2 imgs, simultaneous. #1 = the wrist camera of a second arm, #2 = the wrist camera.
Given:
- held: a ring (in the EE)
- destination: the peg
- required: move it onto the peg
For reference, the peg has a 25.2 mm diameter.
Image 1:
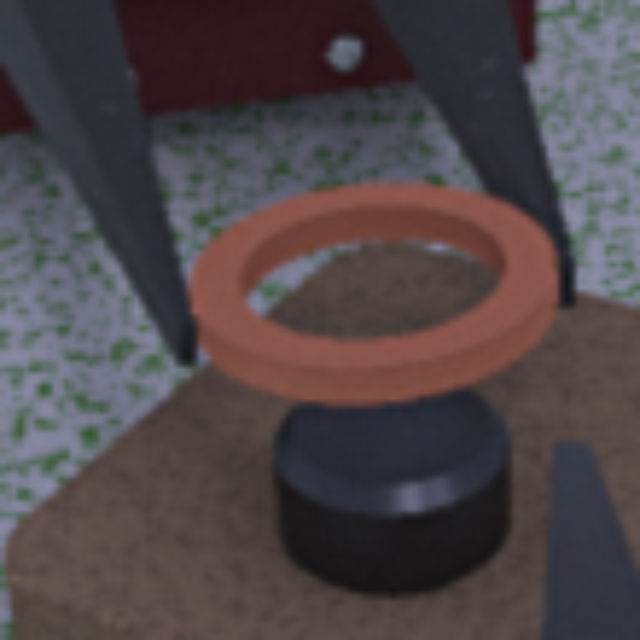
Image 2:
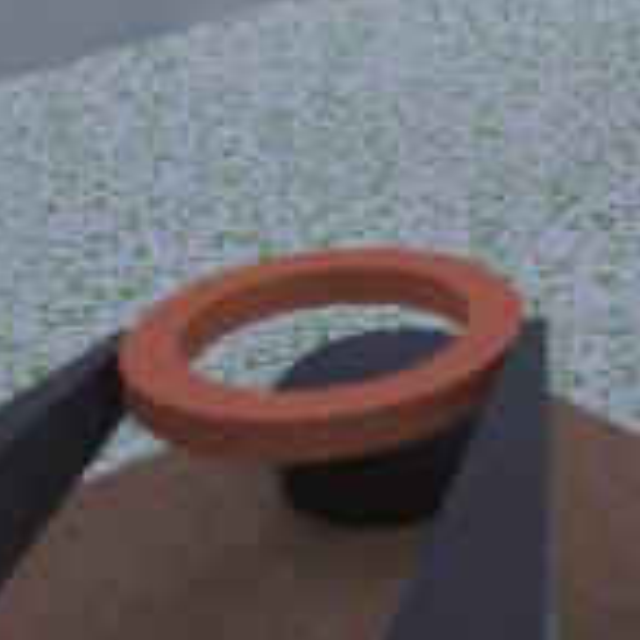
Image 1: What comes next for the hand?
Shift the ring 13.2 mm to the near side. Then slide it straight on.
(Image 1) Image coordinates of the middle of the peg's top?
[391, 425]
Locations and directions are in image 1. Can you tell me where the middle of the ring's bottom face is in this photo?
[375, 305]
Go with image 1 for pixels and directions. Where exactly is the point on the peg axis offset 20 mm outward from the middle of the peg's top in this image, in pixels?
[385, 262]
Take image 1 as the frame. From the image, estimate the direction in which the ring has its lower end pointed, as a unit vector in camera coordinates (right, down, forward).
[0.04, 0.89, 0.45]
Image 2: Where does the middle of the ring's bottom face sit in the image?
[331, 362]
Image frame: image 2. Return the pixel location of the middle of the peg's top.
[381, 366]
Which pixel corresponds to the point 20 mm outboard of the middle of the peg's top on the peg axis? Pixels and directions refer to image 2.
[363, 197]
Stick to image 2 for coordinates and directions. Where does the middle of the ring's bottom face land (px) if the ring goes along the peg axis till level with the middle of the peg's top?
[338, 421]
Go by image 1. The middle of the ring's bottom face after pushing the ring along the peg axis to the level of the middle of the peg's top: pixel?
[377, 356]
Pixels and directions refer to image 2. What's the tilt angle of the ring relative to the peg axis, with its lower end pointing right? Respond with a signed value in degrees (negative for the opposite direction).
-1.0
